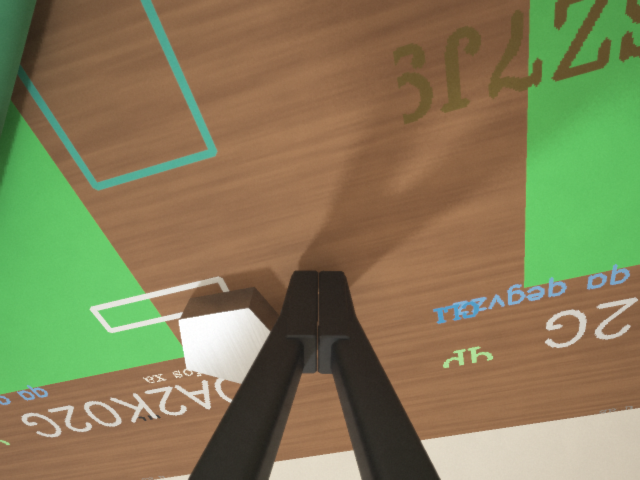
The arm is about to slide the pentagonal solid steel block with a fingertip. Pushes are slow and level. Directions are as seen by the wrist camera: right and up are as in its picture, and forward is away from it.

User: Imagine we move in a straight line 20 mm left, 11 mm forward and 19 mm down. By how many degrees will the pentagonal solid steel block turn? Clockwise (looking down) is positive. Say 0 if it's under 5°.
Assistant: 16
